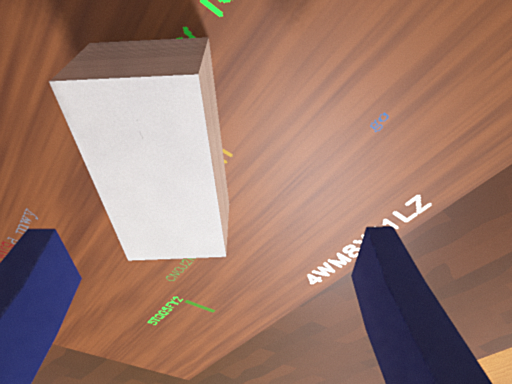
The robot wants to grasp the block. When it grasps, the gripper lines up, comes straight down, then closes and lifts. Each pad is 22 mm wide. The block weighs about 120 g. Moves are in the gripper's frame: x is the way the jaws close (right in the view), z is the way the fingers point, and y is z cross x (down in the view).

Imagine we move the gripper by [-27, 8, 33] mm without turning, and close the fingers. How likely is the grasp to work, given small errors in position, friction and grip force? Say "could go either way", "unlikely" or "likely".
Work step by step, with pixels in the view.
Open fingertips: [39, 199] and [260, 198]
Their height above the table: 42 mm
Way in: clear.
Between the pads: nothing. They close 6 mm short of it.
Answer: unlikely

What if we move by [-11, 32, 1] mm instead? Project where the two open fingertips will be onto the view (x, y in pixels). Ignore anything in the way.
[68, 314] and [306, 311]

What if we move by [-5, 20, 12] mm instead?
[88, 264] and [324, 262]
